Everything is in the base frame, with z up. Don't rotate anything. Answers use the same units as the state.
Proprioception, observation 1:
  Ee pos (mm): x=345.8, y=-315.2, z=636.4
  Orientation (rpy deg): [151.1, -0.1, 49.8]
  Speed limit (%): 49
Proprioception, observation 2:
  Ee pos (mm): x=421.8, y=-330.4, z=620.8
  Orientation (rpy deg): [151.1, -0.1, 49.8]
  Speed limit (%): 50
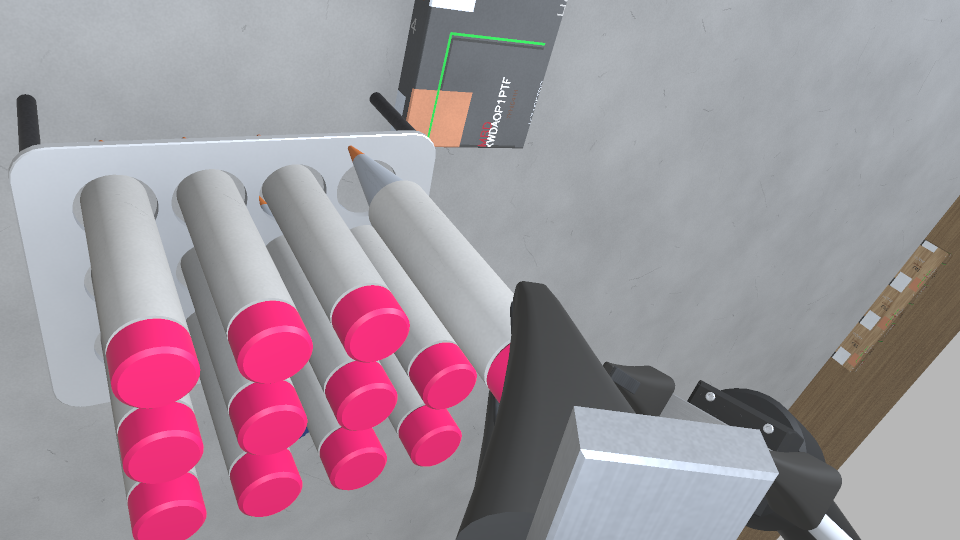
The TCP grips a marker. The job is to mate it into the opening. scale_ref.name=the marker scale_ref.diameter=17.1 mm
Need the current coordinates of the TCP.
x=421.8, y=-330.4, z=620.8
